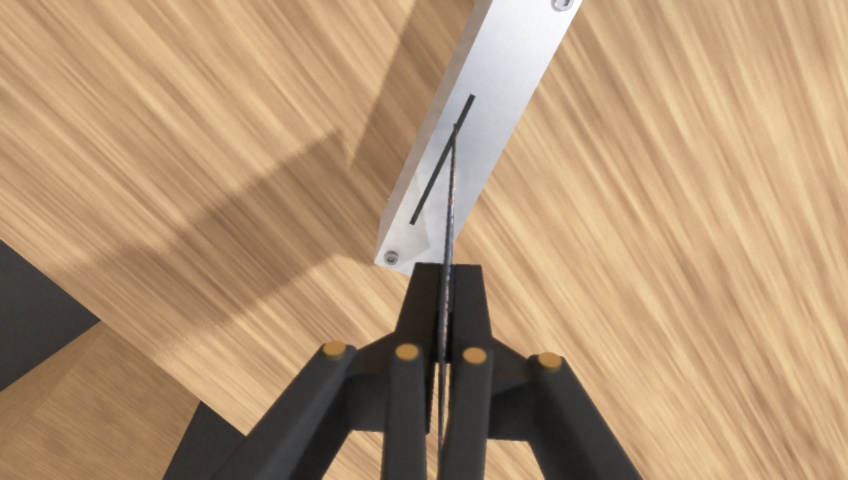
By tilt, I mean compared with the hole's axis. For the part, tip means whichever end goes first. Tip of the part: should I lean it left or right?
Left.
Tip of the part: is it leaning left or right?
Right.
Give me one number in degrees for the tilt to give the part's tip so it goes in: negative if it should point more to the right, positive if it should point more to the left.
+6°
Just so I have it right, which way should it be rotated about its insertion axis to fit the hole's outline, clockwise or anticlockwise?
Clockwise
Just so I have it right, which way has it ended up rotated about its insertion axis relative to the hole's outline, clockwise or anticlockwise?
Anticlockwise
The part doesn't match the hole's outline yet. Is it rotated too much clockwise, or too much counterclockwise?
It's rotated too much counterclockwise.
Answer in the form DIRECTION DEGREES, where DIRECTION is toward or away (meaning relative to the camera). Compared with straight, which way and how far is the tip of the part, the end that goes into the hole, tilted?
toward 10
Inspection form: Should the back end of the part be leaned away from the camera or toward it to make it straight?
The back end should be leaned 10° toward the camera.
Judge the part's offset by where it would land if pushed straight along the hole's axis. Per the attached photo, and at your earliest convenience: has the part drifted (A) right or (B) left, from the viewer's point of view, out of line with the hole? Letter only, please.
A
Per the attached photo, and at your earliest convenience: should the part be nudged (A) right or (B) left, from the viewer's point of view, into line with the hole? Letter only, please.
B
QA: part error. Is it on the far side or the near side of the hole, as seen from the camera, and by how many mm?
Far side, 5.4 mm
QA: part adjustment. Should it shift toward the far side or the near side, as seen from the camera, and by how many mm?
Near side, 5.4 mm
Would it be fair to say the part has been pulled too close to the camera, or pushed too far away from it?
pushed
